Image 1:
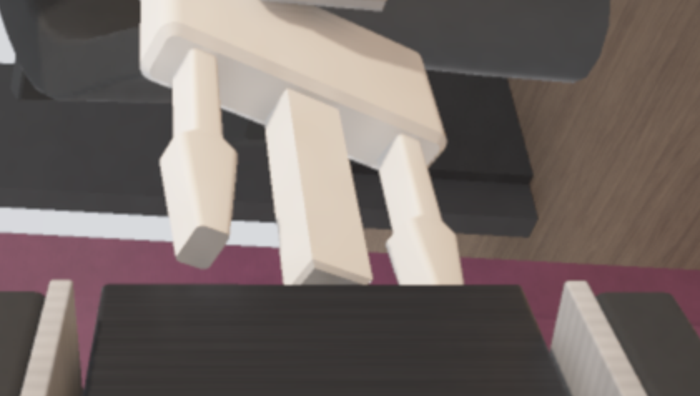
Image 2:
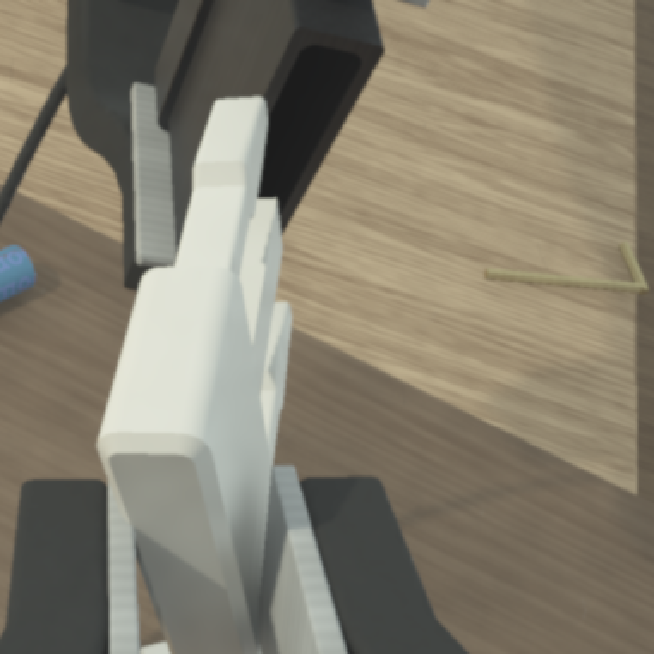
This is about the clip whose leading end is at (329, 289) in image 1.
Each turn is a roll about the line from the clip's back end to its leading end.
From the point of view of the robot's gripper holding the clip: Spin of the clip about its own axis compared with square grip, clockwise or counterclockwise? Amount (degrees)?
counterclockwise, 12.7°
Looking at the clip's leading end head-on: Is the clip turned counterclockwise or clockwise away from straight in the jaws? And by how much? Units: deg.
clockwise, 12.7°
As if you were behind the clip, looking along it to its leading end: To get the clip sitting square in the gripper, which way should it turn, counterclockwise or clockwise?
clockwise
